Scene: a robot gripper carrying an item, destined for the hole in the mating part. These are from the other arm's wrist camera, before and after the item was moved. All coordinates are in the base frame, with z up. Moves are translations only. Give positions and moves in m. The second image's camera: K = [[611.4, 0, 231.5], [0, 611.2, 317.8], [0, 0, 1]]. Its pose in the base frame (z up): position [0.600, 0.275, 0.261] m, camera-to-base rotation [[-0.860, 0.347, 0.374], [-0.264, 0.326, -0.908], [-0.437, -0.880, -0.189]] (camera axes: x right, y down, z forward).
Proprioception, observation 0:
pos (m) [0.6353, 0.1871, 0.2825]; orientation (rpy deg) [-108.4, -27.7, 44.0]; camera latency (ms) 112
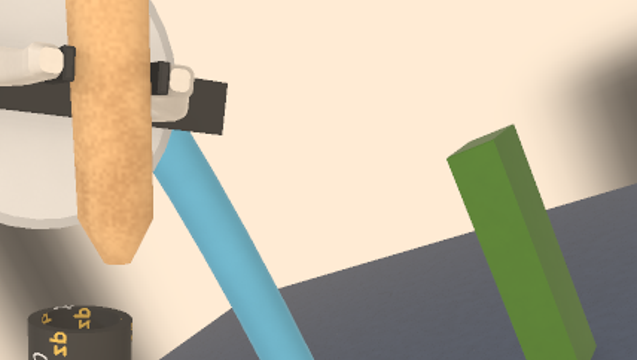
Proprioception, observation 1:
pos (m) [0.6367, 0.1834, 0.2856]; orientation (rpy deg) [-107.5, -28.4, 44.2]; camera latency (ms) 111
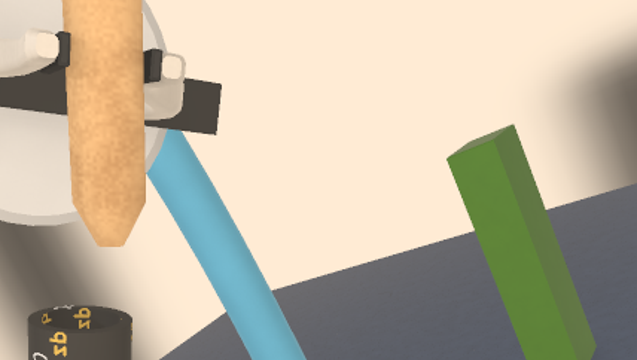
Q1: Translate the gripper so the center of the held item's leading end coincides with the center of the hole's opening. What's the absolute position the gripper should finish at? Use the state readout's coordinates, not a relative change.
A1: [0.6460, 0.1879, 0.2768]
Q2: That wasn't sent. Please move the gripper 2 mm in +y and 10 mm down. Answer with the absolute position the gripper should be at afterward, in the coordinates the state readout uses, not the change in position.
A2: [0.6367, 0.1854, 0.2756]
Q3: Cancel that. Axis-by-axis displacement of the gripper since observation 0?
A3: [0.0014, -0.0037, 0.0031]
